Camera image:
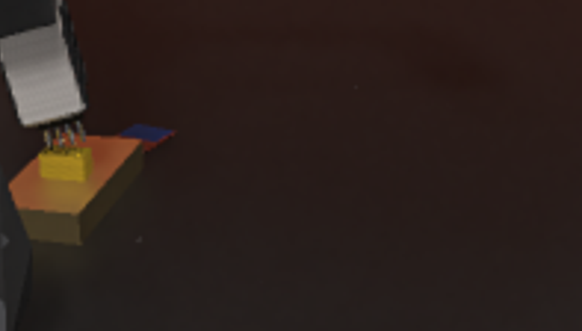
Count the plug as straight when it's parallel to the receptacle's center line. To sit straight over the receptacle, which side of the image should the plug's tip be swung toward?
Left
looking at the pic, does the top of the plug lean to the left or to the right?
left
